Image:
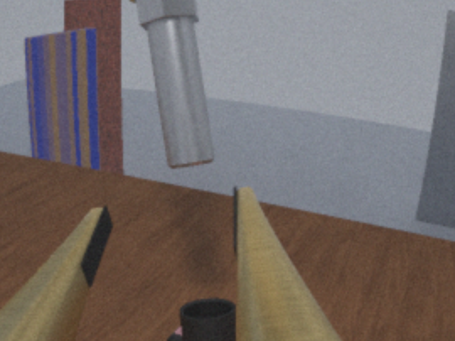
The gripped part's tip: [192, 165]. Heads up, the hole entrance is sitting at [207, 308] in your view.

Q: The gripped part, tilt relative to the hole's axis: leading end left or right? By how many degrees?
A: Right, 4 deg
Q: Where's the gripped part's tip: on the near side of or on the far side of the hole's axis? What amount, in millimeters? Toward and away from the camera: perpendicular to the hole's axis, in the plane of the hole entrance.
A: Unclear from this view: somewhere between 10.0 mm to the near side and 2.0 mm to the far side. A closer look or another angle would help.
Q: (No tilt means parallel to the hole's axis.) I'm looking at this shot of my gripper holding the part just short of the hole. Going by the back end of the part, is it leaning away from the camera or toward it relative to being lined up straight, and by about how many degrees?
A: Away from the camera, 4°
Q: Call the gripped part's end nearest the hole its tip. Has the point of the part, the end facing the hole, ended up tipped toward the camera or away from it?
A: Toward the camera
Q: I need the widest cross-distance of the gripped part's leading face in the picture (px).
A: 40 px
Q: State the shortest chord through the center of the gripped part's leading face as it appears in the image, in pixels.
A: 2 px
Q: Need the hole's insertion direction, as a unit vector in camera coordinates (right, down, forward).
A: [0.08, 0.98, 0.19]
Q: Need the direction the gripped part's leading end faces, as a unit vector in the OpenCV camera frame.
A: [0.15, 0.98, 0.14]
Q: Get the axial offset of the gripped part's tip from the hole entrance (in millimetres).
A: 85.2 mm
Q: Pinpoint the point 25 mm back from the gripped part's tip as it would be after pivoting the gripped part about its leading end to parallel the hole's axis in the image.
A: [188, 120]
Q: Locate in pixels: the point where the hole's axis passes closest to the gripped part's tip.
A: [194, 164]
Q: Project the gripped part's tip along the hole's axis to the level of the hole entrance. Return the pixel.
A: [204, 308]
